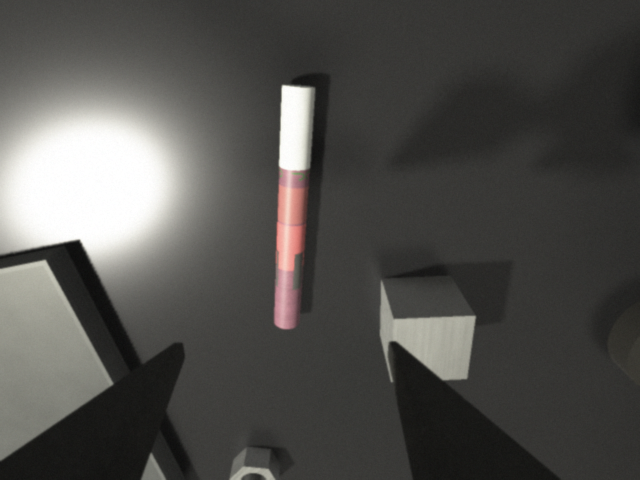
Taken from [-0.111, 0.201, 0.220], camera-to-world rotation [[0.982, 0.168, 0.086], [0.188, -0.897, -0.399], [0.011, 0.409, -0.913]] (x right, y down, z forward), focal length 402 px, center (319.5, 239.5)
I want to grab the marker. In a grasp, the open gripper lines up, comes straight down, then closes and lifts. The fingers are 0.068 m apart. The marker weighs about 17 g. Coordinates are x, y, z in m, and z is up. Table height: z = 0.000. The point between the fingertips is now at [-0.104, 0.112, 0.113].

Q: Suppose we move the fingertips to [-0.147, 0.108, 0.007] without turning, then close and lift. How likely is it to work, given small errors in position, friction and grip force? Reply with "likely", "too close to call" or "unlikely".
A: unlikely
